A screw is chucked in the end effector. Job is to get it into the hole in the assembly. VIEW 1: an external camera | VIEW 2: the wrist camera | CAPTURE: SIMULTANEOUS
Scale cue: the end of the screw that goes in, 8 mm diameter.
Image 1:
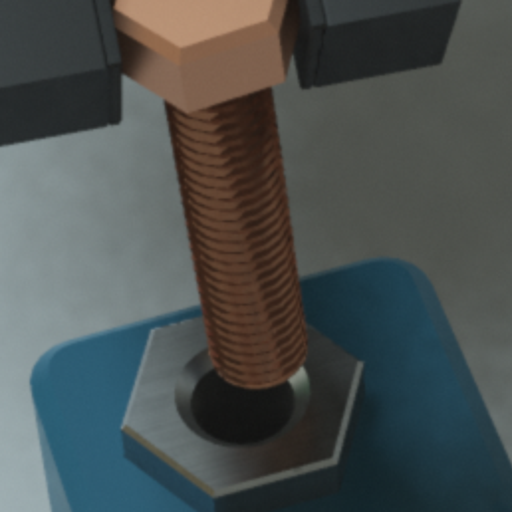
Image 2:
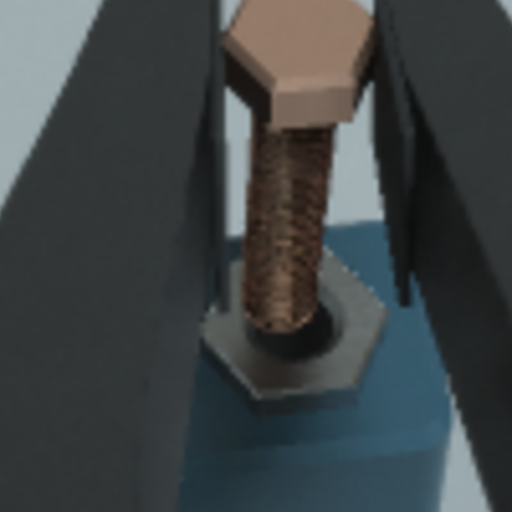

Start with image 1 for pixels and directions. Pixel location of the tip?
[259, 351]

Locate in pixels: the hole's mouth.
[242, 392]

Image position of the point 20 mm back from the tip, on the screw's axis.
[233, 191]

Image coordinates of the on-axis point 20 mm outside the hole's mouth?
[228, 237]

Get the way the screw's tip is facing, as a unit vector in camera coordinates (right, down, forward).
[0.20, 0.61, 0.77]

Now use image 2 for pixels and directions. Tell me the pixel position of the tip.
[278, 301]

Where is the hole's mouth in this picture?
[294, 319]

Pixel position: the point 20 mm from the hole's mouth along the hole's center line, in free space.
[295, 208]

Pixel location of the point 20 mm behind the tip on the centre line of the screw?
[288, 187]

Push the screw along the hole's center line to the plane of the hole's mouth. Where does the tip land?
[278, 324]

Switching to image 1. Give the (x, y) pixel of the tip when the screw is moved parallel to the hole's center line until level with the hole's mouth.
[261, 383]

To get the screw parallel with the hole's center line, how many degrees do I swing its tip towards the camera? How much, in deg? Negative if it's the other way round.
0

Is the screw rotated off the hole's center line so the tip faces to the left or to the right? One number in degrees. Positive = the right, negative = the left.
3

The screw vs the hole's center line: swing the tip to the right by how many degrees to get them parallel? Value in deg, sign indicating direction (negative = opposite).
-3

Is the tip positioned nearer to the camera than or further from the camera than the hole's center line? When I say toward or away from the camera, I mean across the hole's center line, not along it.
Further

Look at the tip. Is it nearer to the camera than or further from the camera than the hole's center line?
Further

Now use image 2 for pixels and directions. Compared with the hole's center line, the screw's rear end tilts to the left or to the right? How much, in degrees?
Right, 3 deg

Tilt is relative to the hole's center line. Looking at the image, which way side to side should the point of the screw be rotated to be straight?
Right
